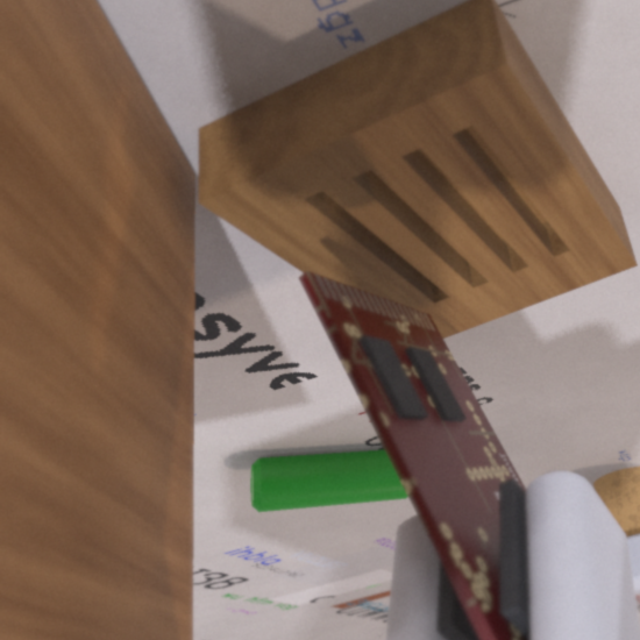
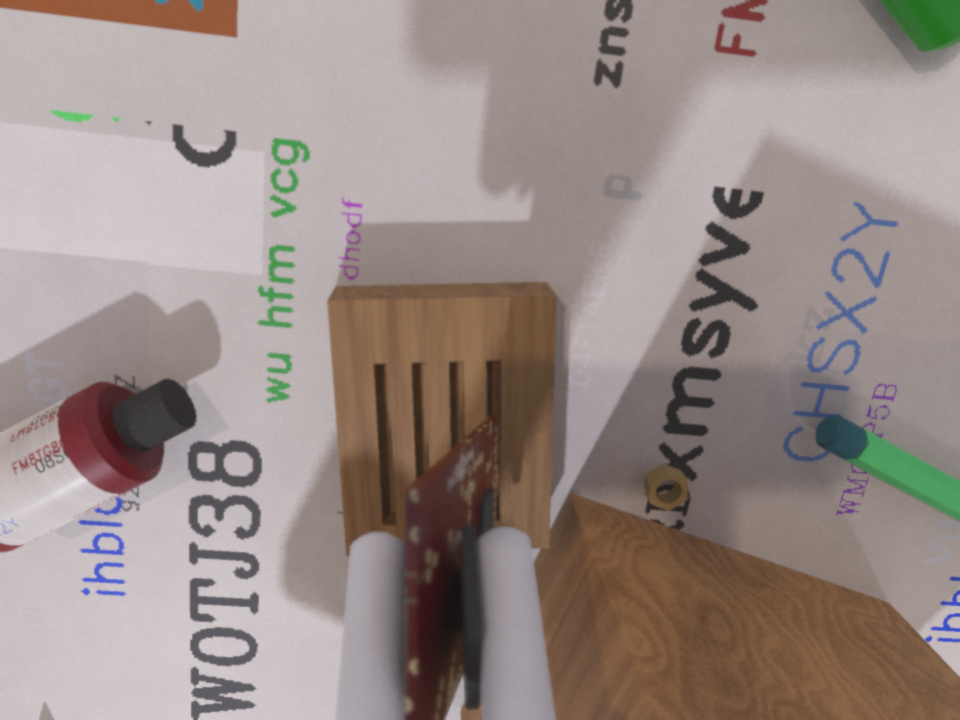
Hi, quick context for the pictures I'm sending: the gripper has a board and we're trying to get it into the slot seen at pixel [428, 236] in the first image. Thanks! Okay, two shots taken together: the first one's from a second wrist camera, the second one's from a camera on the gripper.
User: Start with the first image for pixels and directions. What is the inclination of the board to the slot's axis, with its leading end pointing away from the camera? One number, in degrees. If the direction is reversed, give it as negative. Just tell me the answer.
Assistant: -8
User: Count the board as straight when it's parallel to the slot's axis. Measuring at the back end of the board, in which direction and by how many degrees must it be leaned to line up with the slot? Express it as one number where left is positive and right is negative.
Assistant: +19°
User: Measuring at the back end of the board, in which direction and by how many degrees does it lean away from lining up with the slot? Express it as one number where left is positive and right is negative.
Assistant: -19°
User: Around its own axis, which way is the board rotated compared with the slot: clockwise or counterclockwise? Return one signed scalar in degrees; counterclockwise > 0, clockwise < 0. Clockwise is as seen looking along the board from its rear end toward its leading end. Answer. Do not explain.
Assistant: 0
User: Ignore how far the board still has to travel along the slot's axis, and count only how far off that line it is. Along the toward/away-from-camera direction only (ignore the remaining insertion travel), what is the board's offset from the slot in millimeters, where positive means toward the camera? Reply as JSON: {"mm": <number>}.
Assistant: {"mm": 4}
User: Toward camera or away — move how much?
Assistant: 4 mm away from the camera.
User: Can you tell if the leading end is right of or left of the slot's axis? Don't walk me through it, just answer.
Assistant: left
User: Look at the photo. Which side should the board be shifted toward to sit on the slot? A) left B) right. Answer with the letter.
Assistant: B
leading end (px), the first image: (373, 297)
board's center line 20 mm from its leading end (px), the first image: (433, 412)
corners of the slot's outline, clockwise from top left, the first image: (351, 178), (371, 169), (489, 282), (473, 288)
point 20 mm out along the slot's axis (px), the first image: (446, 344)
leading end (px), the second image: (492, 505)
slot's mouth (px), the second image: (457, 445)
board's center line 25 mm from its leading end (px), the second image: (470, 541)
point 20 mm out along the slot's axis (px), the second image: (461, 488)
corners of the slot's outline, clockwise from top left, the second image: (448, 361), (463, 361), (465, 522), (452, 523)
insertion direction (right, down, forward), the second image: [-0.06, -0.32, 0.95]
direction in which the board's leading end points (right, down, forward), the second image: [0.18, -0.06, 0.98]
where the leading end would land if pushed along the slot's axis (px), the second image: (488, 476)
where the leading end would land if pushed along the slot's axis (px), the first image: (365, 228)
